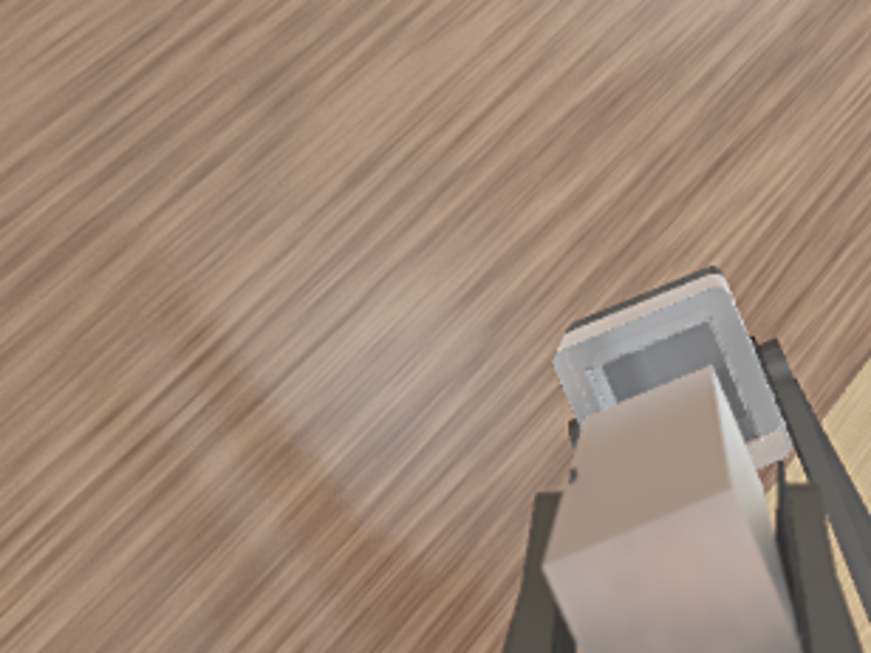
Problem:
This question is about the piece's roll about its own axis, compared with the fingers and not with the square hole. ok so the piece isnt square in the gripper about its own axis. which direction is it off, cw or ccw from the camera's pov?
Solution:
ccw
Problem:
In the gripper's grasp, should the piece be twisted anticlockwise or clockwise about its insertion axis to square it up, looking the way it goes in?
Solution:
Clockwise
